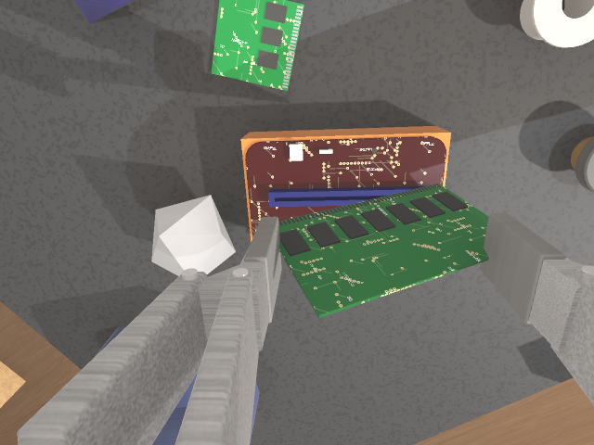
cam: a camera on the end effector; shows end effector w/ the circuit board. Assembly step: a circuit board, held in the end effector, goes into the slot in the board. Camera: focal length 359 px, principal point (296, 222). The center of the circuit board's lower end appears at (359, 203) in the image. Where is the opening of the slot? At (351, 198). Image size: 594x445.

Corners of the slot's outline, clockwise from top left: (276, 197), (427, 194), (427, 198), (277, 201)
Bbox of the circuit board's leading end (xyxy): [270, 184, 434, 225]
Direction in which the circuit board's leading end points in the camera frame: [-0.39, -0.54, 0.75]
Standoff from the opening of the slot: 50.9 mm
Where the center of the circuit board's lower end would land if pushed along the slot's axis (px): (350, 176)
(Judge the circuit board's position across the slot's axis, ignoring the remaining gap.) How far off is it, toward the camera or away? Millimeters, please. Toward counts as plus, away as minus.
+13.7 mm
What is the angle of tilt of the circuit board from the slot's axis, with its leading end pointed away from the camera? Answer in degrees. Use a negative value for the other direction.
-21
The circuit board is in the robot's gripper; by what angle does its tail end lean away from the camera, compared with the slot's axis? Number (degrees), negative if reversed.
21
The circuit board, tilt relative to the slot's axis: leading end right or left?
Left
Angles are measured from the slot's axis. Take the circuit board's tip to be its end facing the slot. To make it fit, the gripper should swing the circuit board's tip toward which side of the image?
Right
